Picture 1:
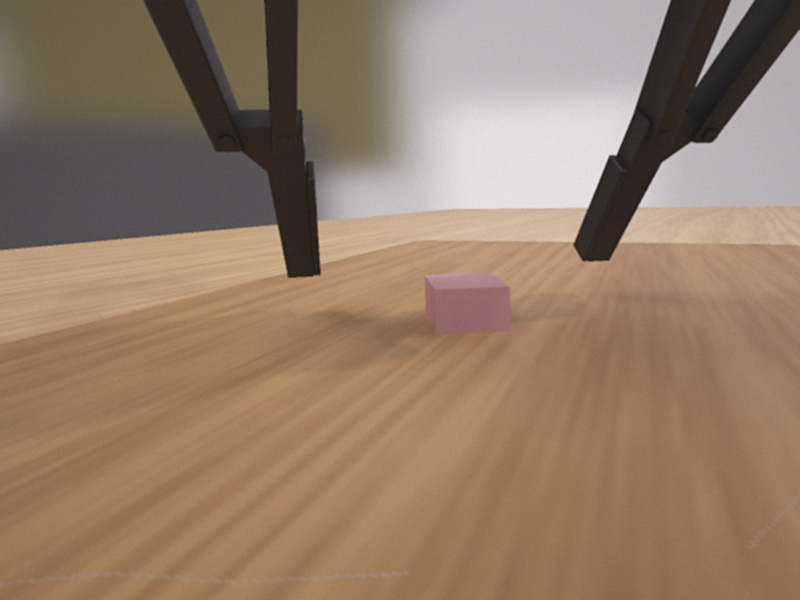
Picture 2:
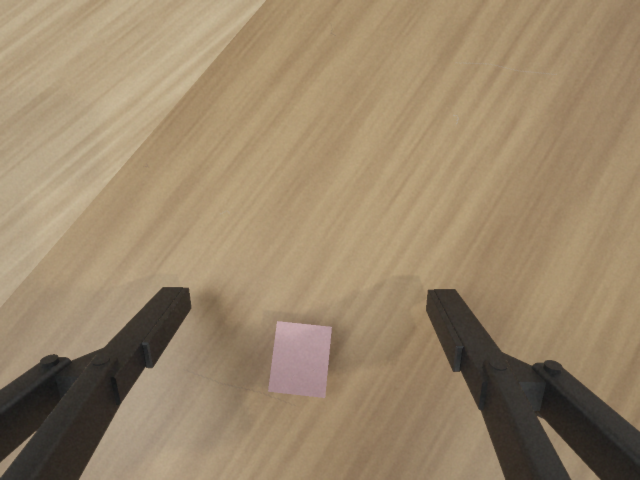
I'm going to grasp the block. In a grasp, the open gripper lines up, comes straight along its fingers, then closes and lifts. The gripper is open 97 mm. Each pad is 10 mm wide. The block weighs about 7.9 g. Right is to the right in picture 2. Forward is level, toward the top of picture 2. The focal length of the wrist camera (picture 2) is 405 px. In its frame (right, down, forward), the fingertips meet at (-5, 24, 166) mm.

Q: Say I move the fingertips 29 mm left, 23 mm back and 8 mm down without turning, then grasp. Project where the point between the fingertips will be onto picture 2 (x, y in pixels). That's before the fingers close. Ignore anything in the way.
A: (238, 357)

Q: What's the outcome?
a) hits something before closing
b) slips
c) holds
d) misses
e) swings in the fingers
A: c
